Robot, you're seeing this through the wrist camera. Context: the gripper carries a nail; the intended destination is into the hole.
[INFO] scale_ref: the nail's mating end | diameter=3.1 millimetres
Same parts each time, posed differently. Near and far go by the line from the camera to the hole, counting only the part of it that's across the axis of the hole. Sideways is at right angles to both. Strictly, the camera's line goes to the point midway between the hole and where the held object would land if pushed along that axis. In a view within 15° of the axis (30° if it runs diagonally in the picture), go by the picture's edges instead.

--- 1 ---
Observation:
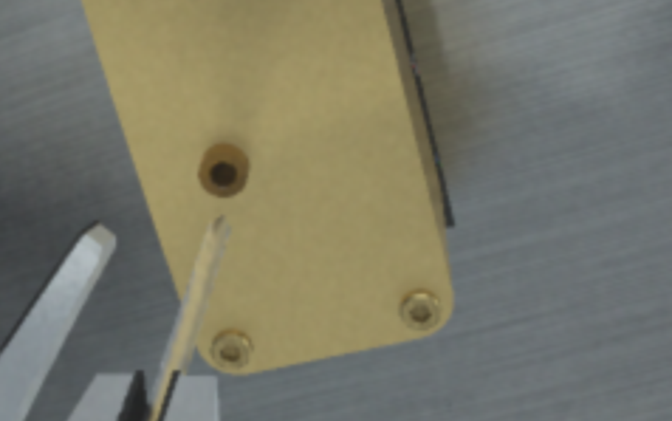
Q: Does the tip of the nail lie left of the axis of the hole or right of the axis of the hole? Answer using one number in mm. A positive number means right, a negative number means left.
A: 1.2
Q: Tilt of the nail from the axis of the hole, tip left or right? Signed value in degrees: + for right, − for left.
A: 3
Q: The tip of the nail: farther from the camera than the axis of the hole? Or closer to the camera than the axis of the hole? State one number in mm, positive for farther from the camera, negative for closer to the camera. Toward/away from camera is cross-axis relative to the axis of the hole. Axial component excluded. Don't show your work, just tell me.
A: 0.7
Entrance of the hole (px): (222, 175)
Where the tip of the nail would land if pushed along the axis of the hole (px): (230, 180)

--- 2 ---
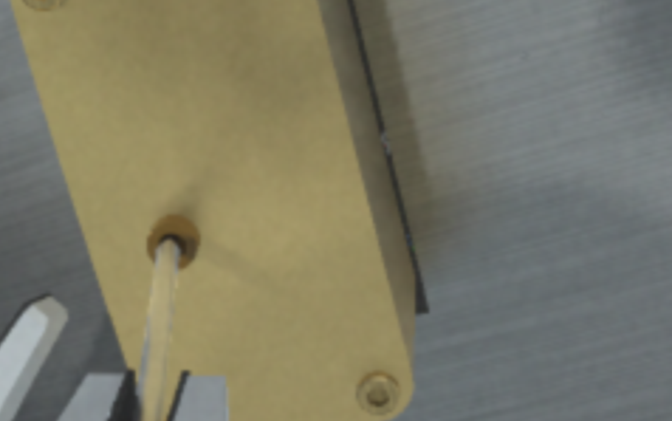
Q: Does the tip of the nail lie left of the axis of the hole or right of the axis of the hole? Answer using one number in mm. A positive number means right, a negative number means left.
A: -0.6
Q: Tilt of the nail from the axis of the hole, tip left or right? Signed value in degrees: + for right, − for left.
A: -5
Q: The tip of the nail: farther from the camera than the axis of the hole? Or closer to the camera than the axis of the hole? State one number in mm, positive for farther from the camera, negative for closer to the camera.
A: -1.4
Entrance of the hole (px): (171, 247)
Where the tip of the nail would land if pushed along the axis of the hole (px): (171, 237)

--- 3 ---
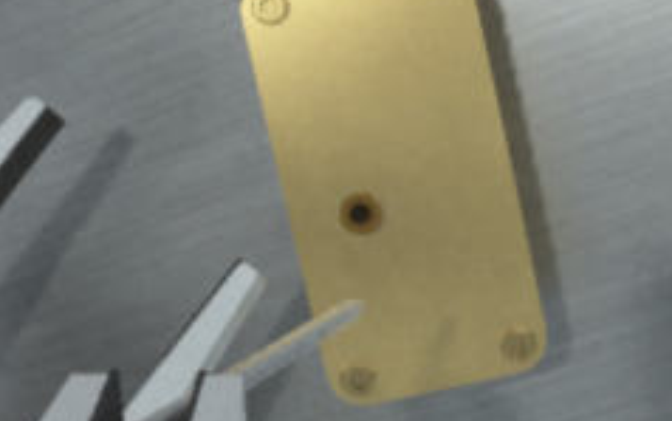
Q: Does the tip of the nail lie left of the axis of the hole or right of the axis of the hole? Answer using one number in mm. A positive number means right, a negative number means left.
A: 3.0
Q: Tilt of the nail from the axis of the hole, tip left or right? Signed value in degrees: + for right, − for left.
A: 18
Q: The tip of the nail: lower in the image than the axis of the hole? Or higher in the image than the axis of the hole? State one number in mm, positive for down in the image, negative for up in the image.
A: 3.1
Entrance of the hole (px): (360, 214)
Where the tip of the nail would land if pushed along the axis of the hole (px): (377, 231)

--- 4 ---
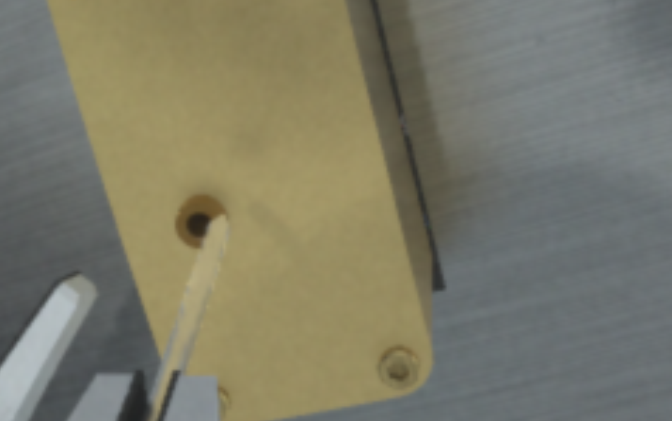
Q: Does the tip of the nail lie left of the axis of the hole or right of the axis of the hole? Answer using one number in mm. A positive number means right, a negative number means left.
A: 2.8
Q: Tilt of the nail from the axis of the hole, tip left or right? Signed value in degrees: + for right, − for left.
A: 0
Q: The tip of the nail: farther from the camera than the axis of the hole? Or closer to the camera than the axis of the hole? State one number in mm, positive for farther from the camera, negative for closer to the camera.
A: -6.6
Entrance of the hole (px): (199, 226)
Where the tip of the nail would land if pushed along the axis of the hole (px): (230, 193)

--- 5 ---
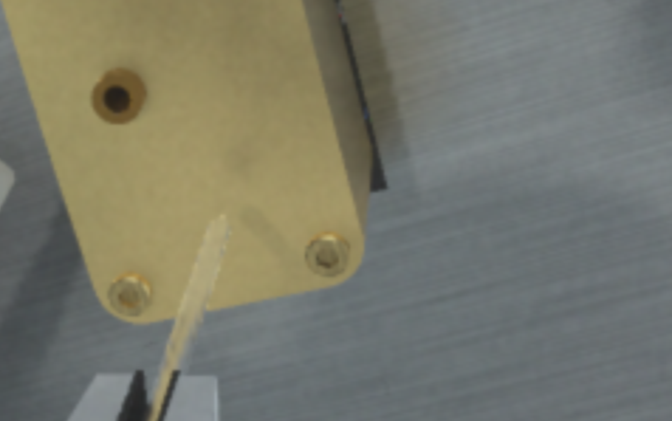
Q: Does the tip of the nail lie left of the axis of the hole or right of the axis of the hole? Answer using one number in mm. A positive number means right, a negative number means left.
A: 20.5
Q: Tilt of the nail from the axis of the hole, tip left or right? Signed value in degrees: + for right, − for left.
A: 0
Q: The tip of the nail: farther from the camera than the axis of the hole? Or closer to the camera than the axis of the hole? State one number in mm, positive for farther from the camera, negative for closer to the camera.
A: 7.0
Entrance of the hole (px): (116, 100)
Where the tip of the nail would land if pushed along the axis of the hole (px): (227, 203)

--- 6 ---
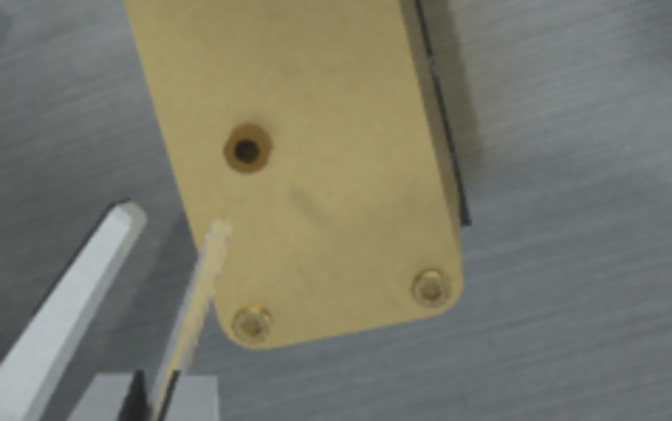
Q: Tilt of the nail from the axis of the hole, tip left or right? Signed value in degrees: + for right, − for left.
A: 0
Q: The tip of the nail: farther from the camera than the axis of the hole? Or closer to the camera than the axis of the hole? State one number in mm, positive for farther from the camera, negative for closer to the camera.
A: -0.3
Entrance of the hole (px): (246, 152)
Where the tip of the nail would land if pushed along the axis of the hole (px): (246, 150)

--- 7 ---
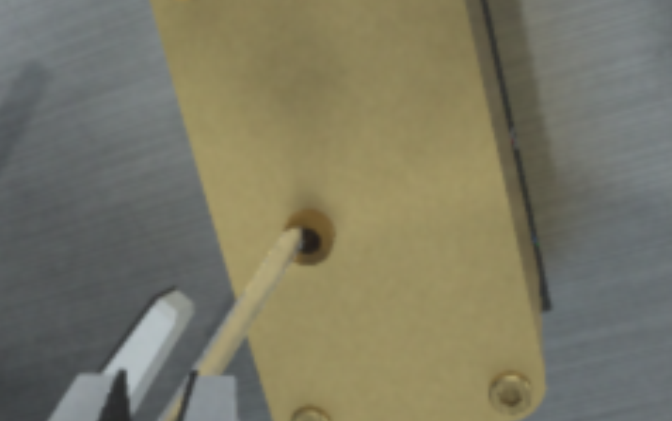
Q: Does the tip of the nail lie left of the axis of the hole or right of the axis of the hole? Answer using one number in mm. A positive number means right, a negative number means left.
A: -1.5
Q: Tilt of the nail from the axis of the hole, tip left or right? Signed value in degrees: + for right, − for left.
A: 7
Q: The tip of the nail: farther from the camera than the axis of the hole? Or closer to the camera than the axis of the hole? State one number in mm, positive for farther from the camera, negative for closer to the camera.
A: -1.8
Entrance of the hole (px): (306, 242)
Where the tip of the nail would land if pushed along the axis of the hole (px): (300, 227)

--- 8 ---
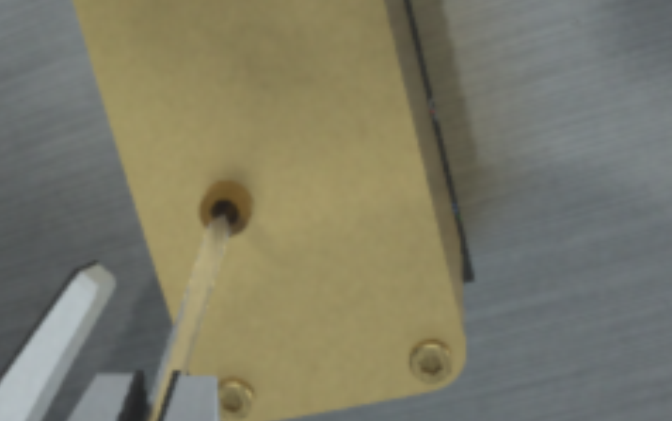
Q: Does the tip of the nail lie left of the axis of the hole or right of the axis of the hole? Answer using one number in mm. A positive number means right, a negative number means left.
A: 0.0
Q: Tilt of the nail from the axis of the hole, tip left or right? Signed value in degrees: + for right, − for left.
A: 0
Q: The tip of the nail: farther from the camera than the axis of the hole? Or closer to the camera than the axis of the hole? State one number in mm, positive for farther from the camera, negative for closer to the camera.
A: 0.0
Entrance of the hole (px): (224, 213)
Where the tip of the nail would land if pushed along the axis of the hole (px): (224, 213)
